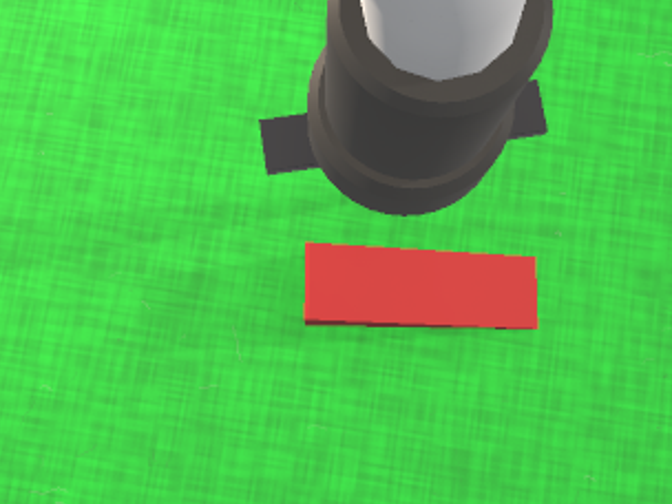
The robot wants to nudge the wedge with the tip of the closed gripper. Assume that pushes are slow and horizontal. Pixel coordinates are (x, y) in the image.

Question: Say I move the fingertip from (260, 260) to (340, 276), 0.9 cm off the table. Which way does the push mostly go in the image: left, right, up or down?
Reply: right

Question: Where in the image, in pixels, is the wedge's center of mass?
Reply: (390, 288)

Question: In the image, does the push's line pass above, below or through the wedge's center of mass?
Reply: Through it

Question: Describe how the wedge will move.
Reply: It slides along with almost no turn.
